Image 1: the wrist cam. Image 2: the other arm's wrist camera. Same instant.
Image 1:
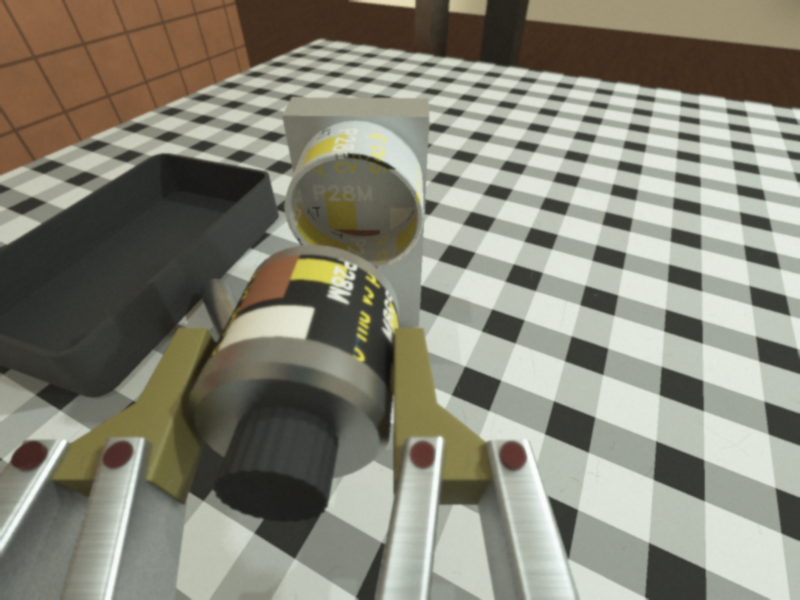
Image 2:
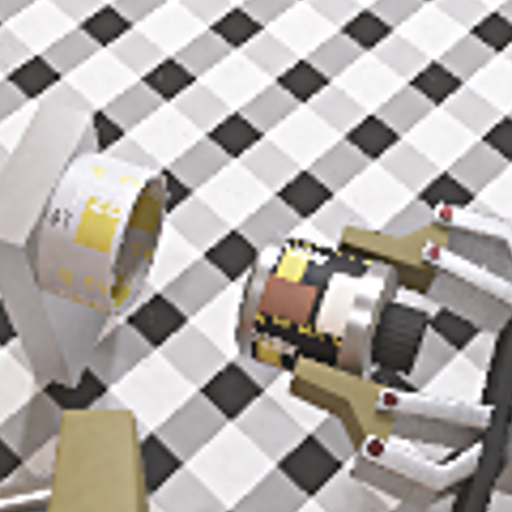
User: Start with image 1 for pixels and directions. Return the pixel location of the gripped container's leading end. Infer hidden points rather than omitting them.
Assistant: (325, 303)
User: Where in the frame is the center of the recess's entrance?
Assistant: (354, 219)
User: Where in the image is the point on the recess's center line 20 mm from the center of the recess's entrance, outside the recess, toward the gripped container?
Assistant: (347, 256)
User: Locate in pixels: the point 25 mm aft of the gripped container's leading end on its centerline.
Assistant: (305, 376)
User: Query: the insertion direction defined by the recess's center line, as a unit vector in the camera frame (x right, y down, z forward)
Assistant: [0.02, -0.71, 0.70]
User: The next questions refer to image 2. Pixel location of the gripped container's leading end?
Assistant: (257, 293)
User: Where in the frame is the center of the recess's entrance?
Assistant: (139, 245)
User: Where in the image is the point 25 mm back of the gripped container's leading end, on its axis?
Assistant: (333, 317)
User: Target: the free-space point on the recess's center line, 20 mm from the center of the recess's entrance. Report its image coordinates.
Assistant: (198, 264)
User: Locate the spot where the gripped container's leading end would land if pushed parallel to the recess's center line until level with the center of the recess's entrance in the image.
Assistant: (135, 253)
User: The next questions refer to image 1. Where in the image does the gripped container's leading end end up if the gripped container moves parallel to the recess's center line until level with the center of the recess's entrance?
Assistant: (343, 217)
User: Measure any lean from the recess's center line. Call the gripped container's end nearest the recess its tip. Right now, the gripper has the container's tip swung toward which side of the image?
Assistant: Right
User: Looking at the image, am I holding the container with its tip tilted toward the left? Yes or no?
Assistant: No
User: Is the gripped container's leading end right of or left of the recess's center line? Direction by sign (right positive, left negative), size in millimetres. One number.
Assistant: -3.8
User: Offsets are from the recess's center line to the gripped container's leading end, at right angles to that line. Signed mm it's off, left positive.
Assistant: 3.8 mm
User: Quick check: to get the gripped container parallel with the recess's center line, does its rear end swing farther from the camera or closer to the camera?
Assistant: farther
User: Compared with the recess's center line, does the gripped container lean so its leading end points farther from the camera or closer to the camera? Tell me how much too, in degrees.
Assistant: 4.5° farther
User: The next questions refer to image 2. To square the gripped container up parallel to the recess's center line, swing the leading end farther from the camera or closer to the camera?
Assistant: closer
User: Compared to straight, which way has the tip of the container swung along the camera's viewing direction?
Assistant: Away from the camera
